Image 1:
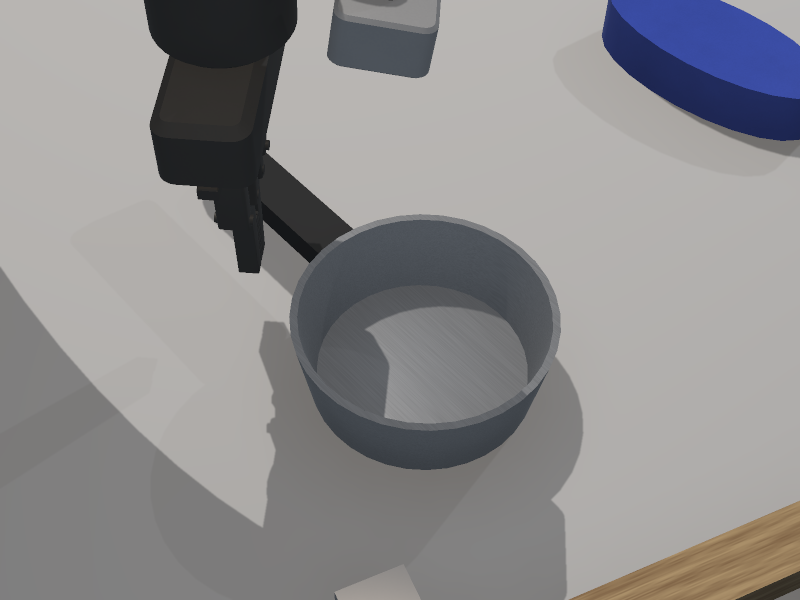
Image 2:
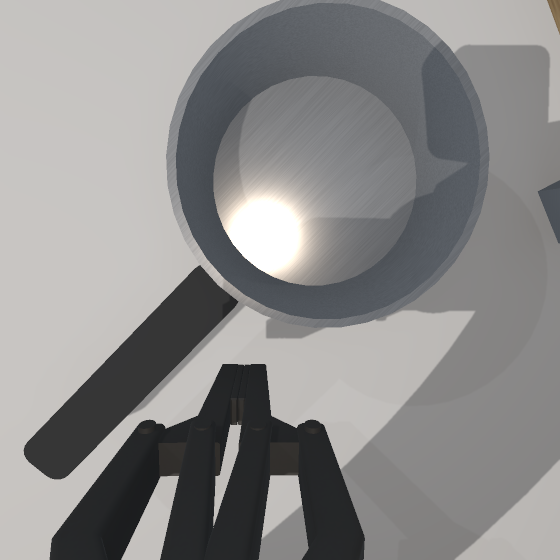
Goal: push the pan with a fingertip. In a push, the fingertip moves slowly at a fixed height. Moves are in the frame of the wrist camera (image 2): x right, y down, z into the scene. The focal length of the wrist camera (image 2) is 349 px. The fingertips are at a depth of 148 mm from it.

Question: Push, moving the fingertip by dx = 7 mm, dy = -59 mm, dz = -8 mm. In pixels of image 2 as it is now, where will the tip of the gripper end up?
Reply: (260, 232)

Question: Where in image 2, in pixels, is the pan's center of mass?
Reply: (304, 196)

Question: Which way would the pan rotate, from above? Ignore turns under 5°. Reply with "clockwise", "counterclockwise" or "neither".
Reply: clockwise
